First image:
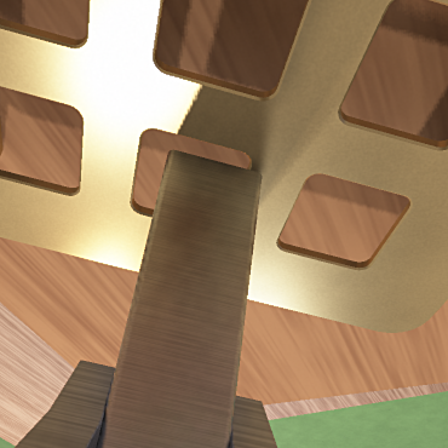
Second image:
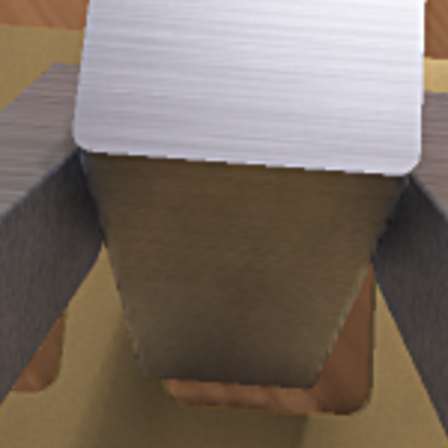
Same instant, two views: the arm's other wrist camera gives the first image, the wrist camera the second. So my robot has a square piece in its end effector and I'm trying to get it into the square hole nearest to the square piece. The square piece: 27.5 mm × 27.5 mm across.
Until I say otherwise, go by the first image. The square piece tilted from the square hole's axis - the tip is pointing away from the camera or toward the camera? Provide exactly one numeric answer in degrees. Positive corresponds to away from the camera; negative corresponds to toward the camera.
0
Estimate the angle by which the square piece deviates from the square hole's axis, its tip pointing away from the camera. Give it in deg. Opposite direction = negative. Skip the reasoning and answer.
0
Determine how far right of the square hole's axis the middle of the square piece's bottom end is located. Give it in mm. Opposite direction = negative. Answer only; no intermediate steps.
6.1
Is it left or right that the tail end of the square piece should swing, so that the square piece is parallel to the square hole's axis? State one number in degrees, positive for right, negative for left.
0
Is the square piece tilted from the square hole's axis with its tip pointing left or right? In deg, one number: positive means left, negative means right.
0
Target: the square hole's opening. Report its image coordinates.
(187, 185)
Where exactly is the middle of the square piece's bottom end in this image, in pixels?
(205, 197)
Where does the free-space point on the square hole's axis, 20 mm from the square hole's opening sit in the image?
(176, 233)
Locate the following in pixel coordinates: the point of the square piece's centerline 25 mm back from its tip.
(194, 259)
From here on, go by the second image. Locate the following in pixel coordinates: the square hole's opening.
(272, 306)
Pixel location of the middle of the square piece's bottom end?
(235, 293)
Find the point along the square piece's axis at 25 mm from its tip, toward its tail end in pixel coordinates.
(237, 258)
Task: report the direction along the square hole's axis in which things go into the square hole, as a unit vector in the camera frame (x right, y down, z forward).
[-0.06, 0.40, 0.92]
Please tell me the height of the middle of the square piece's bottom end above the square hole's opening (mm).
1.8
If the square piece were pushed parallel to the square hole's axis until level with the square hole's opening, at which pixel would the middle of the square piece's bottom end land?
(234, 295)
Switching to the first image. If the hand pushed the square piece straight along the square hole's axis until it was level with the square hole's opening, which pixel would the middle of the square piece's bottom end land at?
(206, 193)
